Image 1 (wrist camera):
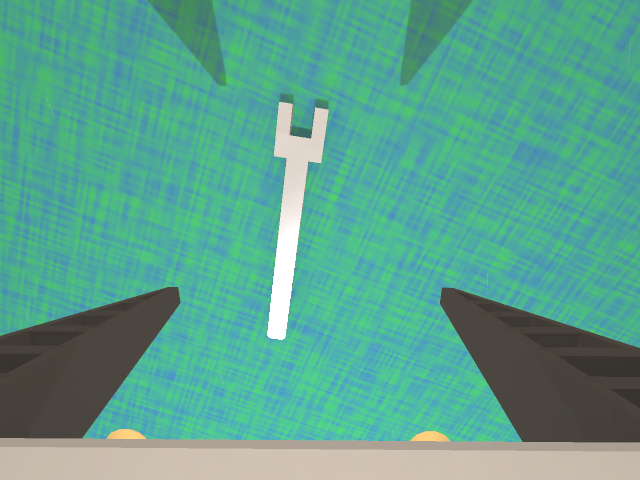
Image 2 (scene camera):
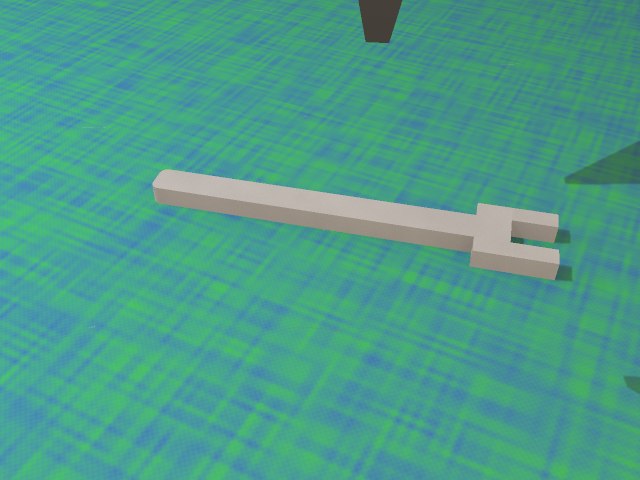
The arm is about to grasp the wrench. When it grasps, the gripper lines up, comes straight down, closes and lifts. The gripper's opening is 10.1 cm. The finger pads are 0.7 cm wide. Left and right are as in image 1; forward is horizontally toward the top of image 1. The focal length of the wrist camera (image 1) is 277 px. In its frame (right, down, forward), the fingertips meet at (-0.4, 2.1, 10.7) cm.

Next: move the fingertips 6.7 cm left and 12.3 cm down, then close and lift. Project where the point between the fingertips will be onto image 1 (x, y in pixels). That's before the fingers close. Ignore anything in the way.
(233, 224)

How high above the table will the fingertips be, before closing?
0.6 cm

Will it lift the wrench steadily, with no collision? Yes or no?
No

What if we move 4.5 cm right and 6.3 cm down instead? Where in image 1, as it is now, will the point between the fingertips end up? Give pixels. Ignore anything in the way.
(389, 246)

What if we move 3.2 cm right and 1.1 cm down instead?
(385, 283)

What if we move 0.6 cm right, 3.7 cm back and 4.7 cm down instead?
(324, 313)

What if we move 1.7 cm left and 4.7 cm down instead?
(283, 254)
